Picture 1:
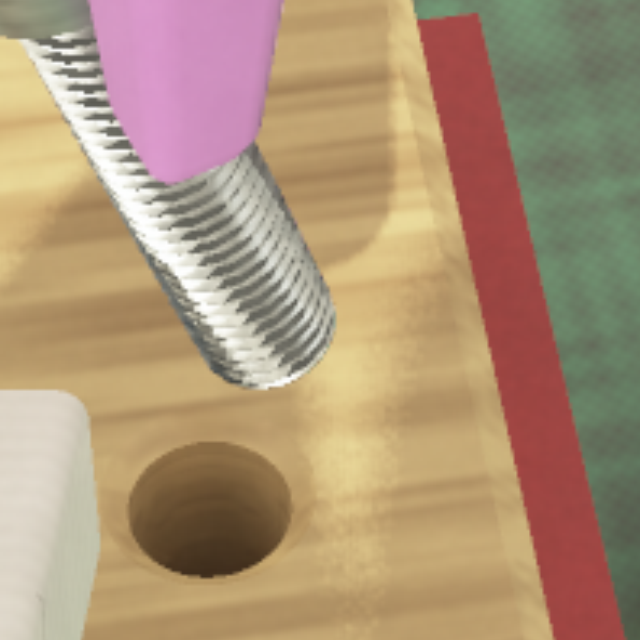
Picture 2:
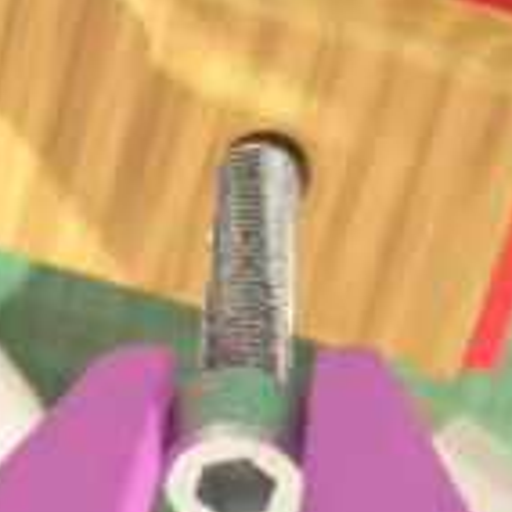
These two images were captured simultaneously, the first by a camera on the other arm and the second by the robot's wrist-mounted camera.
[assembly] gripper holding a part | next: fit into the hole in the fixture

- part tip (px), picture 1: x=269, y=329
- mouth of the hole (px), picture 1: x=208, y=494
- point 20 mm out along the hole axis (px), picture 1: x=181, y=201
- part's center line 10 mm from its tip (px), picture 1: x=202, y=206
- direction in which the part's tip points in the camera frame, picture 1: [0.17, 0.42, 0.89]
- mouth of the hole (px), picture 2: x=265, y=176
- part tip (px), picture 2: x=257, y=175
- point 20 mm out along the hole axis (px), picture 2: x=248, y=265
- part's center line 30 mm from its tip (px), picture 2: x=239, y=437
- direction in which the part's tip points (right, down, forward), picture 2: [0.00, -0.64, 0.77]
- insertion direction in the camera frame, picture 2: [0.01, -0.42, 0.91]
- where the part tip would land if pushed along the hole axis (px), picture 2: x=265, y=136
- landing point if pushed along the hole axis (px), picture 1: x=278, y=467
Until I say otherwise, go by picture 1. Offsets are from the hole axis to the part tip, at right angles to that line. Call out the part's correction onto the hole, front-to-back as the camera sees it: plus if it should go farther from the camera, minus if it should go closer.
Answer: -1.1 mm
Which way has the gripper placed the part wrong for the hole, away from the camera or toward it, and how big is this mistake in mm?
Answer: Away from the camera, 1.1 mm.
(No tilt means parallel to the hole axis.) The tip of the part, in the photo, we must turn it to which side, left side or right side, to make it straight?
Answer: left
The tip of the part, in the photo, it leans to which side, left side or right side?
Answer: right
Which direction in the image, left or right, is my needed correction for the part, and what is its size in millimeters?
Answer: Left, 3.1 mm
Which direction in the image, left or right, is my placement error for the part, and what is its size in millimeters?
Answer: Right, 3.1 mm
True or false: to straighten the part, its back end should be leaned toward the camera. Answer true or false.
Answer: false
